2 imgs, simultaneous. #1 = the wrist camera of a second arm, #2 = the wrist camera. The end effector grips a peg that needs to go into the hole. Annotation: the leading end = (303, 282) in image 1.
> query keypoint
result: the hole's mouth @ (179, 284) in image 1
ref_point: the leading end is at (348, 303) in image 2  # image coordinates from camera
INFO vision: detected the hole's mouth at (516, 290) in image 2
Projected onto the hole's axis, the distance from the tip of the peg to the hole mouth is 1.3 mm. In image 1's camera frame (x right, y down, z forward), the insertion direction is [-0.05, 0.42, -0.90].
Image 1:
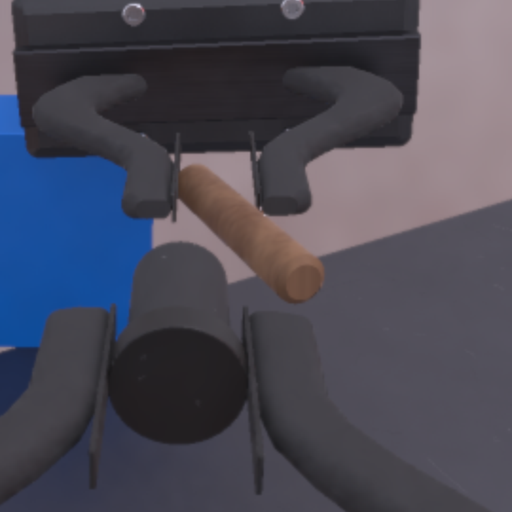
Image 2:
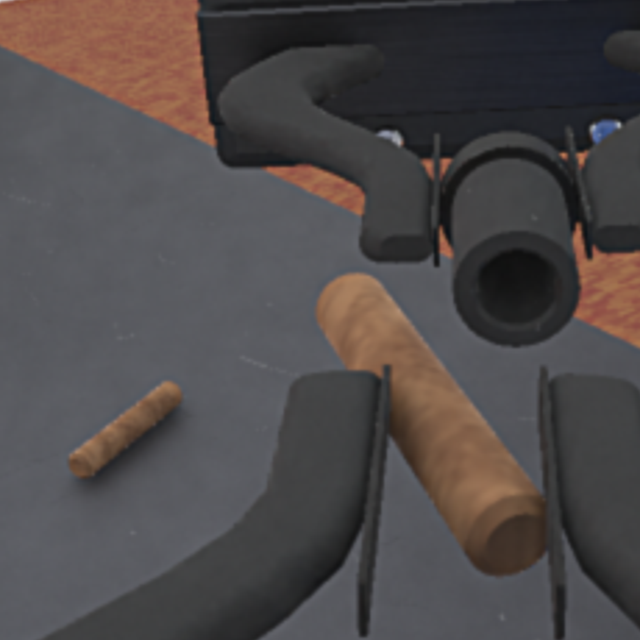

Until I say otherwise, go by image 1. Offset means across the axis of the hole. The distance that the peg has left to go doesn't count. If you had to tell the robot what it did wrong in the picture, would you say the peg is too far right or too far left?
I'd say it's too far right.
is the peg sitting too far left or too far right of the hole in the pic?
too far right
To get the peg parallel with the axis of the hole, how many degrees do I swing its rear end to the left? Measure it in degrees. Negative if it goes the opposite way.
-20
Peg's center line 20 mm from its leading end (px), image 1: (244, 229)
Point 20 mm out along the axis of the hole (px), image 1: (181, 224)
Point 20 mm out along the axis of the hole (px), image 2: (526, 386)
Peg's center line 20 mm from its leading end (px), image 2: (415, 398)
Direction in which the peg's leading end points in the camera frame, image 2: [-0.33, -0.42, 0.84]
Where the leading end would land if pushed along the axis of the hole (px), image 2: (349, 297)
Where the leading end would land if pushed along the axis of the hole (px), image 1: (304, 287)
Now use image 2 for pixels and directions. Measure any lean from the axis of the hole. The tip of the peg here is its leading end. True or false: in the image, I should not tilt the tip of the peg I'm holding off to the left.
True
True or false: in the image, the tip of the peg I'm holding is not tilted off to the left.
False
